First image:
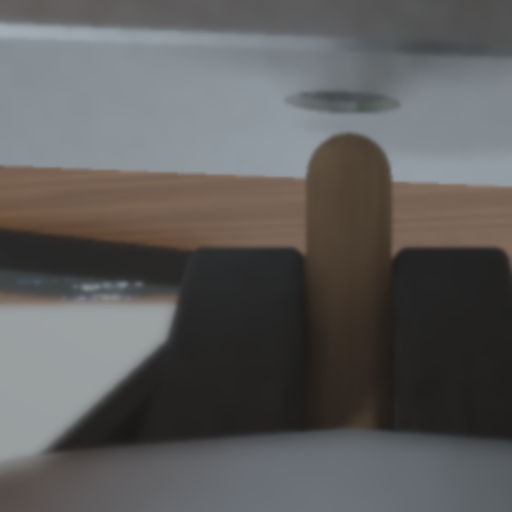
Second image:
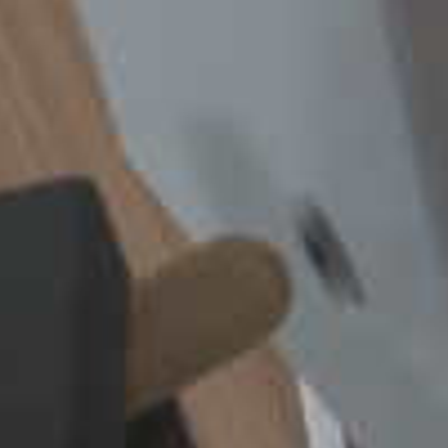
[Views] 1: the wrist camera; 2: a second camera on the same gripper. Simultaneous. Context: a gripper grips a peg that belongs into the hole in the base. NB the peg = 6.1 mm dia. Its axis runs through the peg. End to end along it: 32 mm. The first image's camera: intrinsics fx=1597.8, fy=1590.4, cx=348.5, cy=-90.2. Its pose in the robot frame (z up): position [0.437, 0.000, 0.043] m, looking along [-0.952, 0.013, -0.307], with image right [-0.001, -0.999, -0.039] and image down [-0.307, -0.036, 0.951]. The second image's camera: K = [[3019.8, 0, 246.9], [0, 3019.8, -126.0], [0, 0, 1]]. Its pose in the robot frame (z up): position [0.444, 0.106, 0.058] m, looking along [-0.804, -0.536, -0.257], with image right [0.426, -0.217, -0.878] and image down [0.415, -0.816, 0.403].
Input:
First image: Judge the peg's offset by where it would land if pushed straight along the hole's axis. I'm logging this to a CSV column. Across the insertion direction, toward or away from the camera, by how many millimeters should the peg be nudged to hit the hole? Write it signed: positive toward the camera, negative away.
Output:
1.8
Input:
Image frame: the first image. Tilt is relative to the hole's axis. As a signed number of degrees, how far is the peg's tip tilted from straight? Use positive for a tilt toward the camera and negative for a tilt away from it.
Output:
-3°
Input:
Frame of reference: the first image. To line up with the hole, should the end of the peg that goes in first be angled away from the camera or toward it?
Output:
toward
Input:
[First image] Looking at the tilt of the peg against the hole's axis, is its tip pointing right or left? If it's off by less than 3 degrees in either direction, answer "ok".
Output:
ok
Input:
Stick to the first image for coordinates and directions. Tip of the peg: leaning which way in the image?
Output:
Left
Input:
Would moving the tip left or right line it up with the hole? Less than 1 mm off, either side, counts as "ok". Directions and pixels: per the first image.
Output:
ok
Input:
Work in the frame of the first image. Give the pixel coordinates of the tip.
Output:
(348, 134)
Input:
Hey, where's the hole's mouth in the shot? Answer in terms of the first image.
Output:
(342, 102)
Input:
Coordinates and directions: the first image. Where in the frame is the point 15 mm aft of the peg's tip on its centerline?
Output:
(348, 348)
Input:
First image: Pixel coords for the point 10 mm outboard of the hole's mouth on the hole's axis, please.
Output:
(336, 244)
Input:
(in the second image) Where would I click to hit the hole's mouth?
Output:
(327, 256)
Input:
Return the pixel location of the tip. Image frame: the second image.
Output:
(282, 263)
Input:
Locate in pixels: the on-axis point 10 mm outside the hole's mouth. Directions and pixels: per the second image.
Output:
(161, 339)
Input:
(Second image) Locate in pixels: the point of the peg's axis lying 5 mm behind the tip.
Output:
(204, 309)
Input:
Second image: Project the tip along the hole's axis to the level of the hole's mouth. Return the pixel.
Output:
(314, 247)
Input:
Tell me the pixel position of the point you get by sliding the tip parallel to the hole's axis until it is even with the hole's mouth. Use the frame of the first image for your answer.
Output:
(350, 107)
